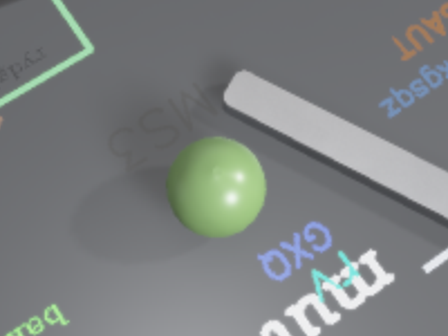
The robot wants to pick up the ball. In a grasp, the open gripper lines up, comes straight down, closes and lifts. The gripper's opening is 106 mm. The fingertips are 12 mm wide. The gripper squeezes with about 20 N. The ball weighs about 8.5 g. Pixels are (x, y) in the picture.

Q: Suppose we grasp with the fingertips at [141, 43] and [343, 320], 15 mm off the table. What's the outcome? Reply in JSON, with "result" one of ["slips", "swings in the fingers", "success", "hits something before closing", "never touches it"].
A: {"result": "success"}
